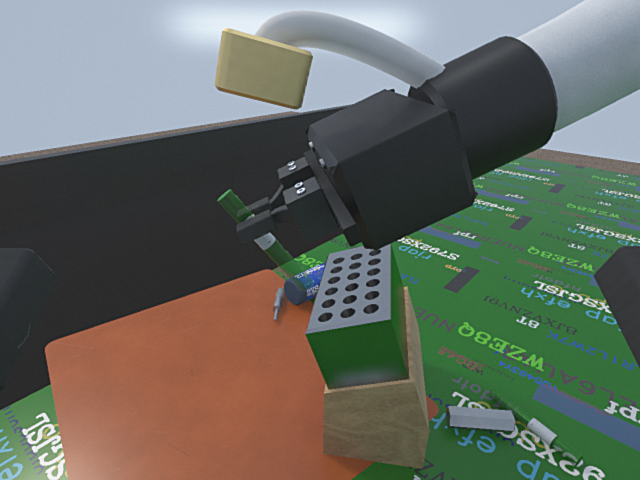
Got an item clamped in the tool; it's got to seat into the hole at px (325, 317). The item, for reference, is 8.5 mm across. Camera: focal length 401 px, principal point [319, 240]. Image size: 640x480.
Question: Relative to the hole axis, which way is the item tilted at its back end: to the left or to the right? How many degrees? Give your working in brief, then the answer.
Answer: Leading end at [309, 287]
50 mm back along its center line: [248, 221]
If it were straight, that would be at [276, 205]
The difference has a component of 32.8 px to the left
At about 2.0 px/mm, that's 32.8 / 2.0 = 16.4 mm
Its back end leans asin(16.4 / 50) = 19° that way, so its leading end points to the right
Answer: left, 19 deg

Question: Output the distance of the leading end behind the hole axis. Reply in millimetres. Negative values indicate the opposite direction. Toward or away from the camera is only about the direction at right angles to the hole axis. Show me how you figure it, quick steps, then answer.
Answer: Leading end at [309, 287], hole at [325, 317]
Gap along the axis ≈ 24.6 mm
Pushed straight in, it lands at [323, 323]
Its miss has a component of 4.9 px toward the viewer
Scale that way ≈ 0.95 px/mm
Offset = 4.9 / 0.95 = 5.2 mm
Answer: -5.2

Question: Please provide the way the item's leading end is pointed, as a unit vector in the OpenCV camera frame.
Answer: [0.61, 0.71, 0.36]

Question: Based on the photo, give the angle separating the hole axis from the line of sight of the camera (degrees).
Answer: 58 deg

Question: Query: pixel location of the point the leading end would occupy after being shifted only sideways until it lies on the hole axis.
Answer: [311, 282]
